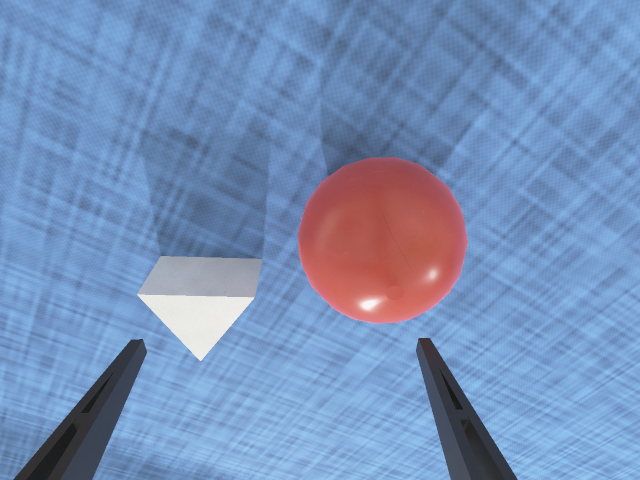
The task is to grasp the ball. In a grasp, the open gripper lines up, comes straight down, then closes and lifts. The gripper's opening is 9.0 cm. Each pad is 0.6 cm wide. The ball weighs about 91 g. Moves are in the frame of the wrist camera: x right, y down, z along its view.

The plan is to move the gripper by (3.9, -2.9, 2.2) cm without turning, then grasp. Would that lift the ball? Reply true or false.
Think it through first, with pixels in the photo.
Open fingertips: (271, 254) and (501, 254)
Their height above the table: 4.1 cm
Way in: clear.
The fingers overlap it by 2.5 cm from their tips.
Width at the pads: 6.2 cm
Once gripped, the pads press on it about 10° from head-on.
Weight: about 91 g
Center of mass: (379, 240), 0.2 cm horizontally from the middle of where it's gripped
The pads can hold that.
Answer: true

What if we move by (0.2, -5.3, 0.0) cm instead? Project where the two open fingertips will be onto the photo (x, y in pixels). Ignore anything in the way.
(150, 185) and (422, 186)

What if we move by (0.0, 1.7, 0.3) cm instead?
(149, 393) and (414, 391)

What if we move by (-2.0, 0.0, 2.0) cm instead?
(119, 330) and (353, 329)

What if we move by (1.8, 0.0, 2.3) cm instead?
(220, 329) and (448, 327)

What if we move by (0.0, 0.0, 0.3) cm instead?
(149, 343) and (414, 341)
